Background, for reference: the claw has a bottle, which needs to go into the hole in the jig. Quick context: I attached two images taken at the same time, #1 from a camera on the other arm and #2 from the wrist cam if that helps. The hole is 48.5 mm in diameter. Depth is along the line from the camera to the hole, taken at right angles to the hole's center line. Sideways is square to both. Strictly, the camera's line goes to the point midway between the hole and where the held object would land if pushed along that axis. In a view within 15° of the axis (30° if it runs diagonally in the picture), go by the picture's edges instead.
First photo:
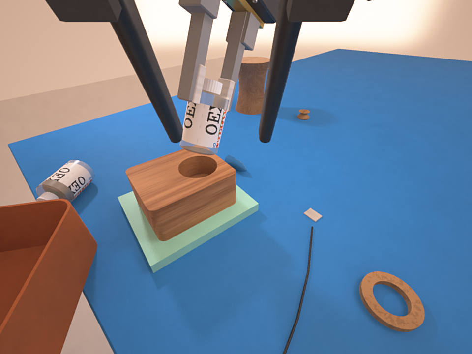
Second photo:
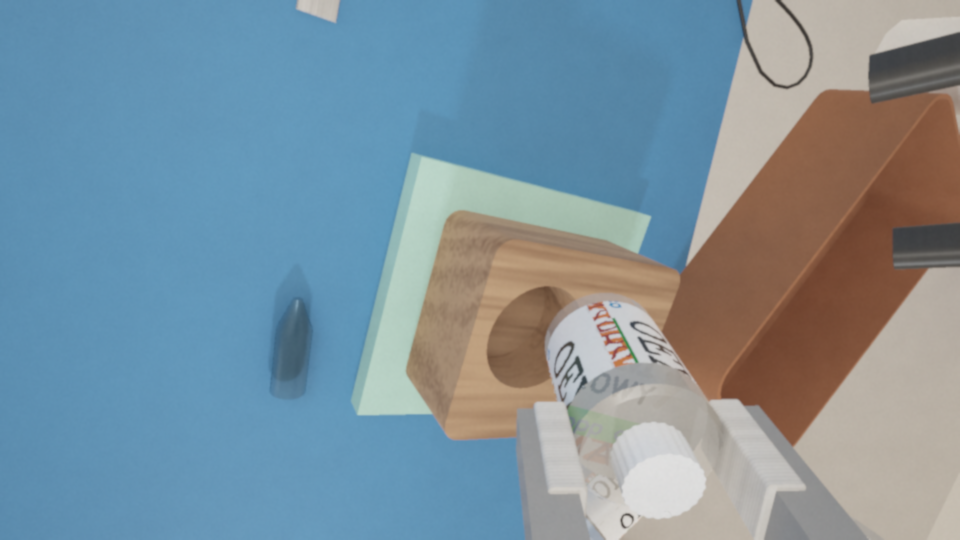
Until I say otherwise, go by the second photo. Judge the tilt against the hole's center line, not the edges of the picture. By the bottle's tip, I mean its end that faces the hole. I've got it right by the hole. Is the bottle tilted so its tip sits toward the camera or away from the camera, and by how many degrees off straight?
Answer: Tip away from the camera, 20°
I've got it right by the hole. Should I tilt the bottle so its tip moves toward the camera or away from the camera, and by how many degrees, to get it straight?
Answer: Tip toward the camera, 20°
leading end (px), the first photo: (198, 150)
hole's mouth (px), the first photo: (197, 166)
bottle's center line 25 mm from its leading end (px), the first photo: (202, 127)
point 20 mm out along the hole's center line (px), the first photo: (195, 152)
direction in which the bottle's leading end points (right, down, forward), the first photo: [-0.25, 0.93, 0.27]
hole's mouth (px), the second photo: (536, 338)
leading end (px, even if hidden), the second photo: (598, 340)
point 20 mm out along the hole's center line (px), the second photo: (563, 360)
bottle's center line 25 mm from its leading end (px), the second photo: (615, 377)
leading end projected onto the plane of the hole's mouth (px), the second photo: (552, 308)
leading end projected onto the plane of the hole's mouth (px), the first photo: (201, 172)
